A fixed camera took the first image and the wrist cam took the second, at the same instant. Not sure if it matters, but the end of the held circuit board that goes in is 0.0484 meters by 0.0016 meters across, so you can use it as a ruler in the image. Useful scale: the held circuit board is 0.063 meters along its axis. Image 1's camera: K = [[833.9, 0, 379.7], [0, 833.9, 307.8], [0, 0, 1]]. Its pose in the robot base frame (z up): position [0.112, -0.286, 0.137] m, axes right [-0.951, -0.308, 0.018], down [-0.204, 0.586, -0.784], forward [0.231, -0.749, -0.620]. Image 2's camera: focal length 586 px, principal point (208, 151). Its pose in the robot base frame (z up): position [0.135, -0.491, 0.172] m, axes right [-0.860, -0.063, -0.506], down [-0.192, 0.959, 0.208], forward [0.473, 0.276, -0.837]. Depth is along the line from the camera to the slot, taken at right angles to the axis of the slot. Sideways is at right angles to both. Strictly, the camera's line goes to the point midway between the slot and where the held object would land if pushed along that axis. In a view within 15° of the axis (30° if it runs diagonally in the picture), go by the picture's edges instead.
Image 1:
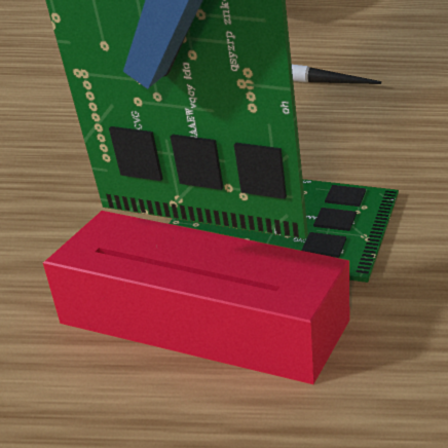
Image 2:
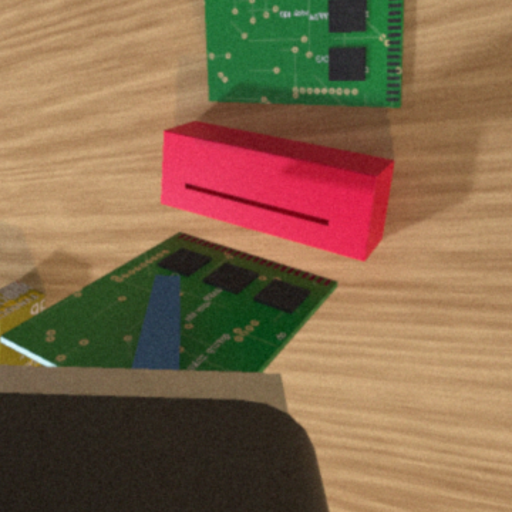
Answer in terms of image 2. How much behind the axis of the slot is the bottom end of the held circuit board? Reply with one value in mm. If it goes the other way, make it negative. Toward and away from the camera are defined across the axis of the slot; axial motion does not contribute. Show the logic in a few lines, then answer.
Image 2: leading end at (253, 256), slot at (252, 203)
Image 1: leading end at (202, 221), slot at (185, 268)
Let g be the gap along the axis, d the offset away from image 2's camera, and s the offset downward in image 2
s ≈ 12.6 mm
In image 2 it looks 7.6 mm out along the axis: 0.53 g + 0.85 d - 0.06 s = 7.6
In image 1 it looks 9.6 mm out along the axis: 0.82 g - 0.13 d - 0.56 s = 9.6
Solving: g = 19.9 mm, d = -2.6 mm
So: -2.6
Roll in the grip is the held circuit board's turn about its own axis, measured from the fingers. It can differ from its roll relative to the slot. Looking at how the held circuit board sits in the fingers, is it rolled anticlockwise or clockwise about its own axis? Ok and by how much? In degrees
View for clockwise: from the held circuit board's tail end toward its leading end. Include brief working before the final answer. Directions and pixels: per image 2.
Across its leading end, its midline runs from (181, 234) to (336, 283)
Square in the fingers, that would run from (181, 233) to (336, 283)
So it's rolled about 0°
So: 0 degrees
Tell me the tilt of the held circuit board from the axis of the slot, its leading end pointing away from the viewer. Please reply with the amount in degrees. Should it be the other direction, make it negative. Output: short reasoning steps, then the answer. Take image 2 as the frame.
If it were straight, the held circuit board would be seen about 35° from end-on
It's seen about 37° from end-on
Its tail end leans 37 - 35 = 2° away from the viewer, so its leading end points toward the viewer
So: -2
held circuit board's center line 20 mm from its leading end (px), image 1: (186, 137)
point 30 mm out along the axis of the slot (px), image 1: (167, 157)
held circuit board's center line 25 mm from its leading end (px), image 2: (202, 296)
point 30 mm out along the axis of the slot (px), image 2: (201, 235)
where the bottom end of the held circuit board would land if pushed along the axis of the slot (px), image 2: (282, 233)
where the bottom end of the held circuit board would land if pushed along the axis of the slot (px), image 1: (212, 294)
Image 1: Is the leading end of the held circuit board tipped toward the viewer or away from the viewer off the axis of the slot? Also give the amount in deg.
0 degrees
